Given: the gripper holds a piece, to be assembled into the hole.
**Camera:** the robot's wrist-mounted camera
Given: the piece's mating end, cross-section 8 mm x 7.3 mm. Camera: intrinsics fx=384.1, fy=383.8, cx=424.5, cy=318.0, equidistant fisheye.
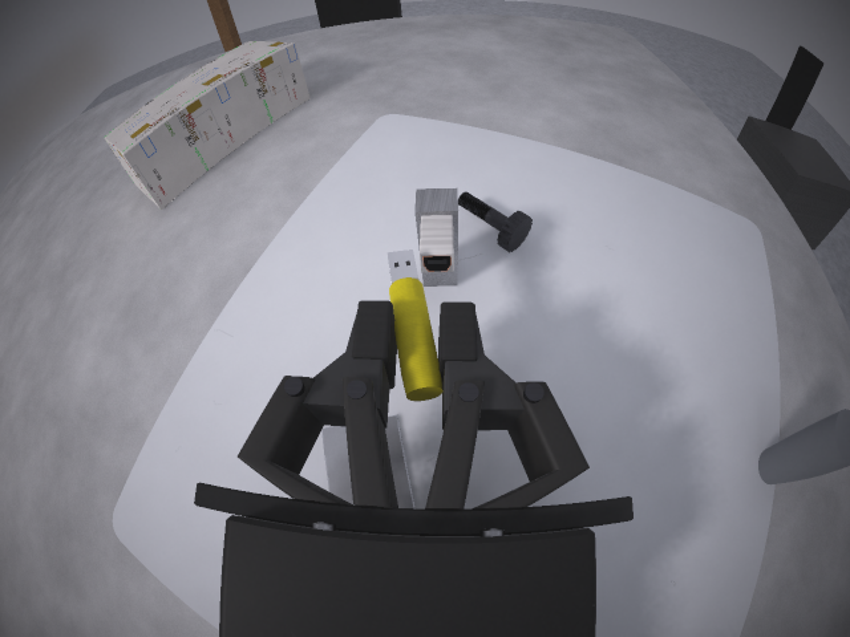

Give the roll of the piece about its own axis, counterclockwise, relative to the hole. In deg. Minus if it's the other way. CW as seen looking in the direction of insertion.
-3

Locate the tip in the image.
(400, 258)

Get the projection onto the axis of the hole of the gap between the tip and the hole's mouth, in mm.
2.1 mm

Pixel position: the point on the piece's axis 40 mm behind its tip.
(420, 372)

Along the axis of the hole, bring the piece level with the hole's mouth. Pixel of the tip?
(401, 252)

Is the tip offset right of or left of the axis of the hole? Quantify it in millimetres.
Left, 11.9 mm

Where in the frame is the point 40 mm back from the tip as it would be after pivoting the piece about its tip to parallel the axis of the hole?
(392, 377)

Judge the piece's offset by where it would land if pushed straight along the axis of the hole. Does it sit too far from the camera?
No.

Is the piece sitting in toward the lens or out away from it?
in

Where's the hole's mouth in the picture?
(437, 263)

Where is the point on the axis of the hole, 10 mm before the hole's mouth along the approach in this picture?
(437, 288)

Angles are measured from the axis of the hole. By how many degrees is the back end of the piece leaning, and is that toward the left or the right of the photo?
11°, toward the right.

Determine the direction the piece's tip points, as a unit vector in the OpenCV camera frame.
[-0.17, -0.83, 0.53]

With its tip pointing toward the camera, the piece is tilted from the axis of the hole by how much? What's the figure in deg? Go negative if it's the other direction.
-3
